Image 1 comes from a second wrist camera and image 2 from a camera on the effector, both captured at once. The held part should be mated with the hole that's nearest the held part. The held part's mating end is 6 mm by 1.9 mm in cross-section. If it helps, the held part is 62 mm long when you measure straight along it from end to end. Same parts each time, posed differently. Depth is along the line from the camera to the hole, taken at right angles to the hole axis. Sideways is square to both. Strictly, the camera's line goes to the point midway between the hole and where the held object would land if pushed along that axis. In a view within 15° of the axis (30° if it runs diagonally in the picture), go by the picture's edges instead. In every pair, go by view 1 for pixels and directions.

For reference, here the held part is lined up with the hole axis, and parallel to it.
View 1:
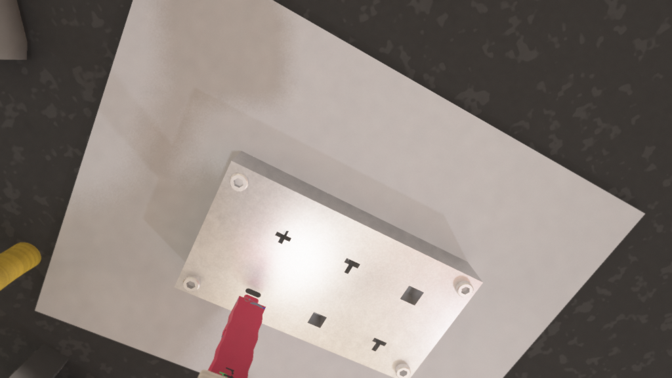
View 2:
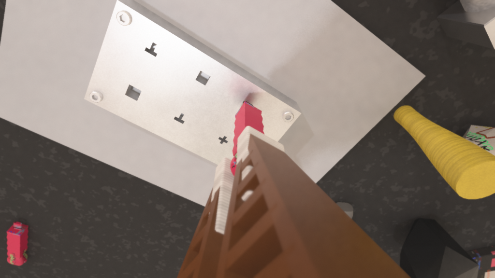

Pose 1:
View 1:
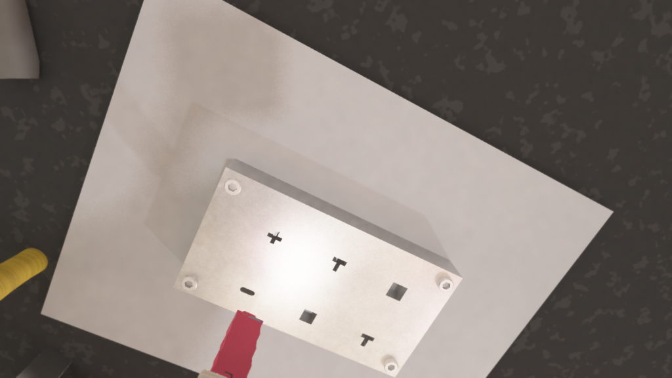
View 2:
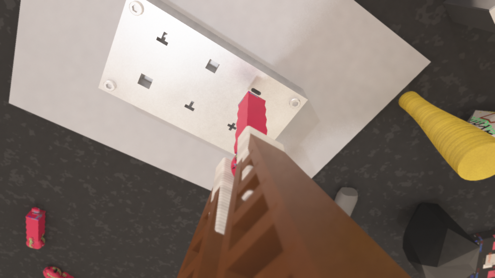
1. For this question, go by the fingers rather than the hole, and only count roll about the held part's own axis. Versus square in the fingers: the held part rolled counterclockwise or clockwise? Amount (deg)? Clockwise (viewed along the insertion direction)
0°
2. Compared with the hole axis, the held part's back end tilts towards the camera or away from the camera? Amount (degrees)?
towards, 6°
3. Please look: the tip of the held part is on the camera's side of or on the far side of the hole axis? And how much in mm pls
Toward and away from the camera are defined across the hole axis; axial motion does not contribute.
far side, 1.8 mm
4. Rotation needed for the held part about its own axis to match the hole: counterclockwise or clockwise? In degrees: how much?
counterclockwise, 1°
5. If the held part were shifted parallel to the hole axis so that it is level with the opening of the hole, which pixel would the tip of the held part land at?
(254, 297)

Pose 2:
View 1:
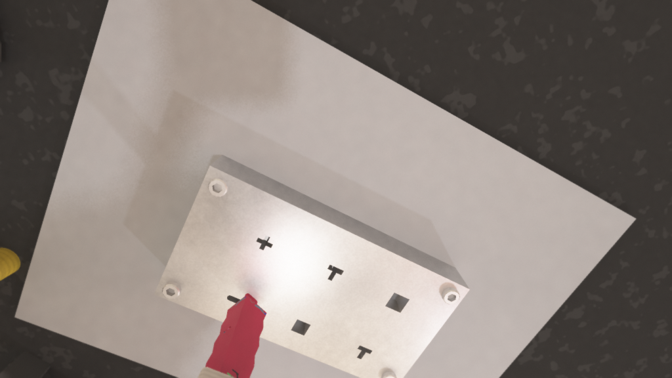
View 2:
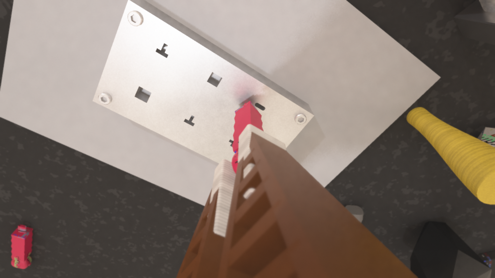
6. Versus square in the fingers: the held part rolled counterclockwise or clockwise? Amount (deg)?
clockwise, 21°
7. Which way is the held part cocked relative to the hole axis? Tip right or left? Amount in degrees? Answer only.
0°
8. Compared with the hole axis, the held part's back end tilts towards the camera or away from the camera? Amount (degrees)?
0°
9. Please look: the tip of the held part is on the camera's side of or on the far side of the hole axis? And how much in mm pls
camera's side, 3.0 mm
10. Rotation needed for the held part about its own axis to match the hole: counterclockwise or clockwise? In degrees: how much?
counterclockwise, 21°
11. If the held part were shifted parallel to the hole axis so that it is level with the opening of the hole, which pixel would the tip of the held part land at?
(251, 298)

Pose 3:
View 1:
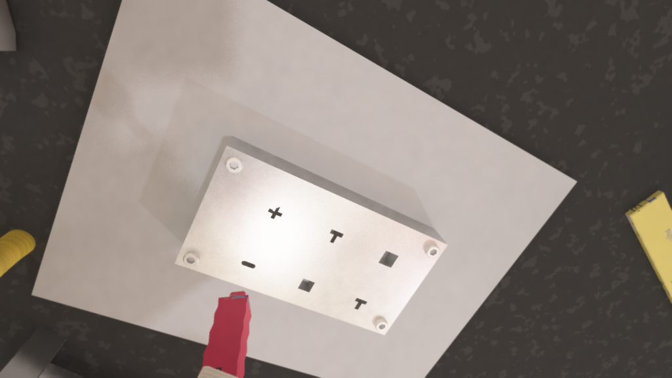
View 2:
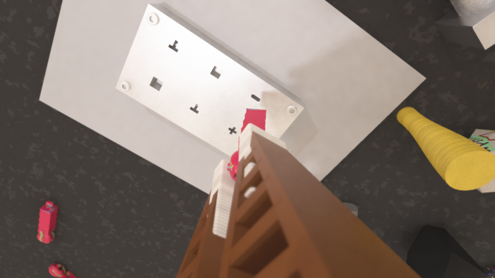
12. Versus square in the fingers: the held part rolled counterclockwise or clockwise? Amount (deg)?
counterclockwise, 30°
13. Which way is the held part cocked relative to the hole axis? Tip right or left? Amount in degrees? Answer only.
0°
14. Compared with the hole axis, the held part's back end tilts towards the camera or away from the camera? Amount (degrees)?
0°
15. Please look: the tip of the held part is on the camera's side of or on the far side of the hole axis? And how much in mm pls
camera's side, 0.5 mm
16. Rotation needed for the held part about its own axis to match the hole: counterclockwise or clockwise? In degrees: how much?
clockwise, 30°
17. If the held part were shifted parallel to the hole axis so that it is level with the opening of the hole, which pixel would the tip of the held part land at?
(243, 263)
